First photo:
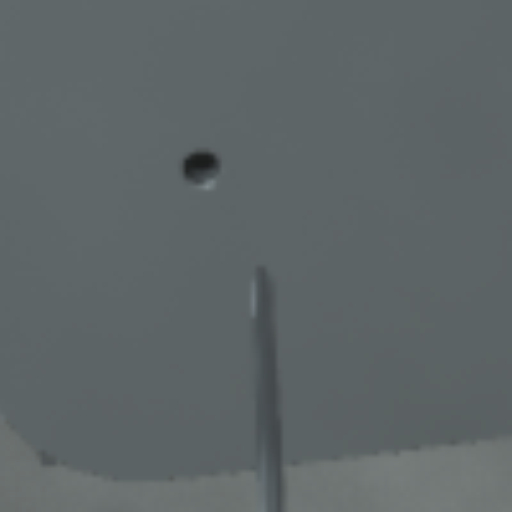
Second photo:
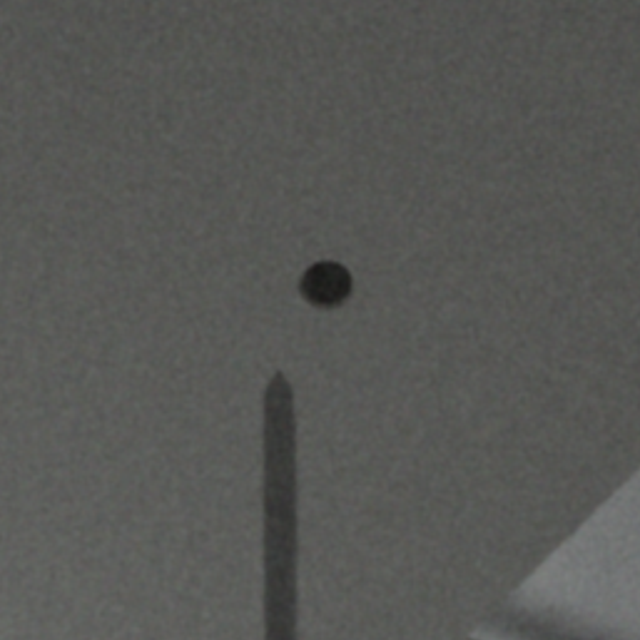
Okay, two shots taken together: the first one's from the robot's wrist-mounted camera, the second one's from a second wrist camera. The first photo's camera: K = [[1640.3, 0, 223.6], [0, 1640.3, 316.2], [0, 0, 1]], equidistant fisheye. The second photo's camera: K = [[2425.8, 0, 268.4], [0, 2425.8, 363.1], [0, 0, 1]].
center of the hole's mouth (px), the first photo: [201, 169]
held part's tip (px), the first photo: [261, 266]
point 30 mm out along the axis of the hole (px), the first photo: [197, 327]
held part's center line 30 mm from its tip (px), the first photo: [269, 466]
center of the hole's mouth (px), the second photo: [327, 284]
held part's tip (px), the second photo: [279, 371]
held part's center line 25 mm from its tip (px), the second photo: [281, 618]
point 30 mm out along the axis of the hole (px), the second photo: [338, 534]
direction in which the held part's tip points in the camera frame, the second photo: [0.00, -0.51, 0.86]
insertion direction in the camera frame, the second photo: [0.00, -0.51, 0.86]
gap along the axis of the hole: 18.8 mm
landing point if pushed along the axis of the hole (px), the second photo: [277, 228]
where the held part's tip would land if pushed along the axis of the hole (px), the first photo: [257, 173]
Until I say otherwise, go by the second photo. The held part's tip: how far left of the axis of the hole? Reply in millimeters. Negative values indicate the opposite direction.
+3.3
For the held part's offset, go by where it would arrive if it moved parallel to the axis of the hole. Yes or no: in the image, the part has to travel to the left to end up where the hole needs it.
No
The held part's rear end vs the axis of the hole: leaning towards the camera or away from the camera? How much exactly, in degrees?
0°
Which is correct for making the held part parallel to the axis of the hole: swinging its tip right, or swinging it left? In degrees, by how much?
0°
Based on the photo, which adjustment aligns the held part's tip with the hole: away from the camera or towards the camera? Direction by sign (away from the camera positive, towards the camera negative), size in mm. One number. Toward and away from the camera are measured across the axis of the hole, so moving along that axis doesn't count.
+4.4
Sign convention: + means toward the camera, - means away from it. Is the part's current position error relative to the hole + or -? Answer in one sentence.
The error is +.
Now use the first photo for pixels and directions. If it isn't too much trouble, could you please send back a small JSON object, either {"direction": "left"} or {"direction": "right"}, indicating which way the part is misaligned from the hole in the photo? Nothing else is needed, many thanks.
{"direction": "right"}
